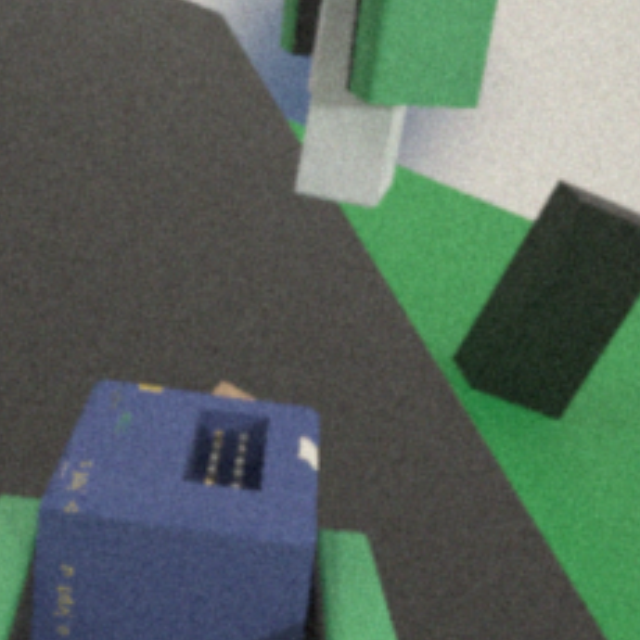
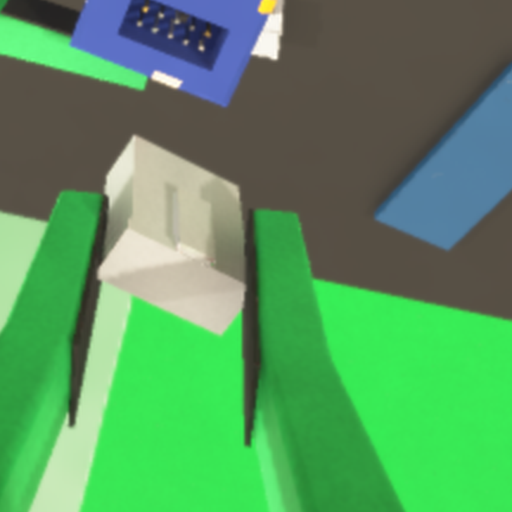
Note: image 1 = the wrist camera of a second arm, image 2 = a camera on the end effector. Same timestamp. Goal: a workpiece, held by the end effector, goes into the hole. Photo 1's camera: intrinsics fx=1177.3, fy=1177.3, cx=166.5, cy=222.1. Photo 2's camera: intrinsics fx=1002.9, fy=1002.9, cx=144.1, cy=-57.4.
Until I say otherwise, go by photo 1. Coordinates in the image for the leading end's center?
(345, 188)
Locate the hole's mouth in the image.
(228, 447)
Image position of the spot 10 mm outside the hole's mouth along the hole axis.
(236, 368)
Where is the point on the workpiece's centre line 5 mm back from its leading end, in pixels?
(353, 144)
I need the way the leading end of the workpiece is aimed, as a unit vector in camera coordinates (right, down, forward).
[-0.14, 0.97, 0.22]
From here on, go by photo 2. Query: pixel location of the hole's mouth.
(173, 32)
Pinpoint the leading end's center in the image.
(172, 180)
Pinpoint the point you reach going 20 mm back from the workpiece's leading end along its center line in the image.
(174, 270)
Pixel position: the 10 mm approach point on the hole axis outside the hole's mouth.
(170, 55)
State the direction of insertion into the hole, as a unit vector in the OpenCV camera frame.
[0.08, -0.31, 0.95]
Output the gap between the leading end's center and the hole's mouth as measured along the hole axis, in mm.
30.9 mm
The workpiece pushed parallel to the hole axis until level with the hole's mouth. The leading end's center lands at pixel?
(181, 89)
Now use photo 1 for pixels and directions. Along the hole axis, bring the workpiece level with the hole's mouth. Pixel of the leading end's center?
(312, 436)
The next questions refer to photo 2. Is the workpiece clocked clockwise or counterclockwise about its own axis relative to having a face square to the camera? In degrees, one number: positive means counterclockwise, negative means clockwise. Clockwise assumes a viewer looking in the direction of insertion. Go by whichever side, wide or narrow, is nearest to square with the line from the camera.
-32
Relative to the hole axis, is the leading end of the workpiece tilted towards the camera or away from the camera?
towards
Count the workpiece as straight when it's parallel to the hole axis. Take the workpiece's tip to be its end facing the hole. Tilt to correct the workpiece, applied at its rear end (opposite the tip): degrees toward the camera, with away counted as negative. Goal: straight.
4°
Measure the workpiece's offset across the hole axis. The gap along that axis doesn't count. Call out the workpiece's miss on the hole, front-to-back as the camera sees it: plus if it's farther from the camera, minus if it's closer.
+10.8 mm
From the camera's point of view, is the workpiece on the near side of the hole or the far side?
The far side.
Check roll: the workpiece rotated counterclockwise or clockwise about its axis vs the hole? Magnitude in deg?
clockwise, 9°
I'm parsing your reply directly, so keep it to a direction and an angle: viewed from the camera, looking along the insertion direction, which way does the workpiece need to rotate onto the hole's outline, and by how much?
counterclockwise 9°
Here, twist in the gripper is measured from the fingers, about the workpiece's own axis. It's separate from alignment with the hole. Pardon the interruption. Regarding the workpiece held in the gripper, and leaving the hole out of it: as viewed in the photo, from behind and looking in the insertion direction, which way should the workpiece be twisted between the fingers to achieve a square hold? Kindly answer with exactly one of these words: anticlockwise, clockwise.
anticlockwise
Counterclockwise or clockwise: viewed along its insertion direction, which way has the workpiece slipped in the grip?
It has slipped clockwise in the grip.
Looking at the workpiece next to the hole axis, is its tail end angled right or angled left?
right
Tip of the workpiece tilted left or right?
Left
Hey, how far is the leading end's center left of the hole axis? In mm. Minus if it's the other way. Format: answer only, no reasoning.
-2.6
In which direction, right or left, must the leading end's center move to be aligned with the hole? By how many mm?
left, 2.6 mm
